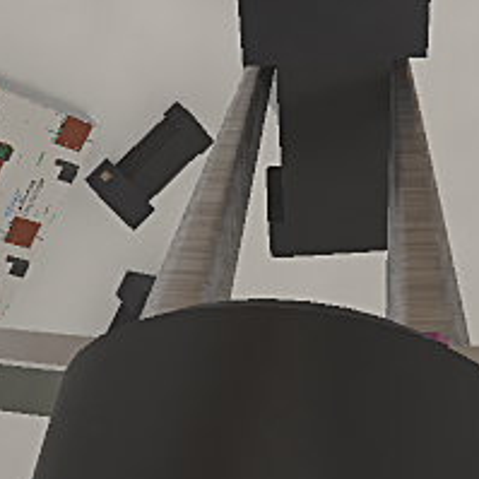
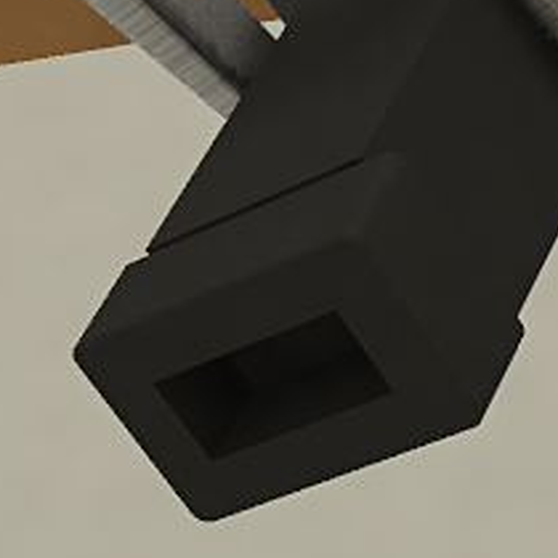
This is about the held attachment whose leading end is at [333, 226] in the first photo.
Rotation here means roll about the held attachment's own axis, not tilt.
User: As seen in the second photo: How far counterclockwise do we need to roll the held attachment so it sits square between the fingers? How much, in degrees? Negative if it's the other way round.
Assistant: 8
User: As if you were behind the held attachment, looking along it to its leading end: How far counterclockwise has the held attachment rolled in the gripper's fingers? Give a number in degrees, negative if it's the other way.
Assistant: 8
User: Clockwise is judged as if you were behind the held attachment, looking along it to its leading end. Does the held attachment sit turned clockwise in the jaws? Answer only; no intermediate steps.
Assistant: no
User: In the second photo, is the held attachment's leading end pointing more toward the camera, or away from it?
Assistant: toward
